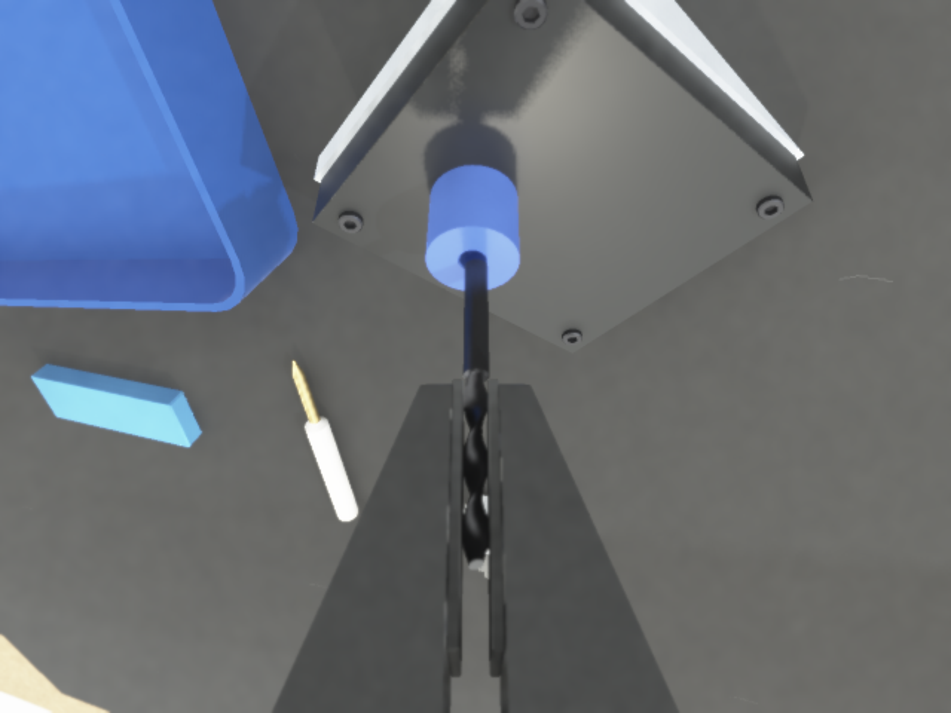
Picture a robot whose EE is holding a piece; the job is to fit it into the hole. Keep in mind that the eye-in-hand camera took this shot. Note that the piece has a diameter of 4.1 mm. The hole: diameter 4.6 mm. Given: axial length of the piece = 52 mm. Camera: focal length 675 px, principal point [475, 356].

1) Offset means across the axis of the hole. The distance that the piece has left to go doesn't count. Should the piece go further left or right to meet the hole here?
left
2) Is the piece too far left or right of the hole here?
right
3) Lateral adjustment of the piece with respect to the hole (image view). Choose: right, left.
Left
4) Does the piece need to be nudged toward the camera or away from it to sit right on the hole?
Toward it
